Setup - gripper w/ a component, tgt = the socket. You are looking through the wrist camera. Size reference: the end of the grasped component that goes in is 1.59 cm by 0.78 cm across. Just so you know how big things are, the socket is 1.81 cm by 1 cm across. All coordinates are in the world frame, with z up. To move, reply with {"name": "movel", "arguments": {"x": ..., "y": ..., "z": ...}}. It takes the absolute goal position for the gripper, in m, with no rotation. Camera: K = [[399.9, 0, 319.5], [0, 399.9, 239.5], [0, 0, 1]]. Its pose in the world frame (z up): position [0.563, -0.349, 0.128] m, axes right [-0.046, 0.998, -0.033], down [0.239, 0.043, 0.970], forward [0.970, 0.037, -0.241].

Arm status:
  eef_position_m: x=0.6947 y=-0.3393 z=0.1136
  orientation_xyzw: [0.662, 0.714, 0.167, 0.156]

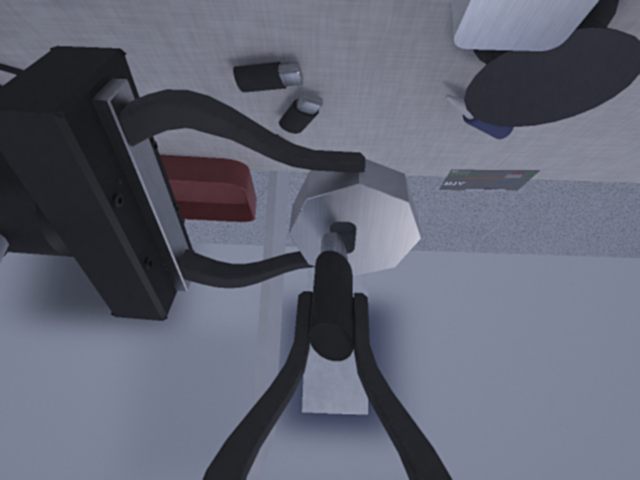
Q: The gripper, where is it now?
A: x=0.6947 y=-0.3393 z=0.1136
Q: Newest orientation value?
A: [0.662, 0.714, 0.167, 0.156]
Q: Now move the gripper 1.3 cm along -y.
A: {"name": "movel", "arguments": {"x": 0.6947, "y": -0.3523, "z": 0.1136}}
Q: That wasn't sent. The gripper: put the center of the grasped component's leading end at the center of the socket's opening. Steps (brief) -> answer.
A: Now at x=0.6947 y=-0.3393 z=0.1136
Move by x=0.0014 y=0.0030 z=-0.0039
x: 0.6947 + 0.0014 = 0.6961
y: -0.3393 + 0.0030 = -0.3363
z: 0.1136 - 0.0039 = 0.1097
Answer: {"name": "movel", "arguments": {"x": 0.6961, "y": -0.3363, "z": 0.1097}}
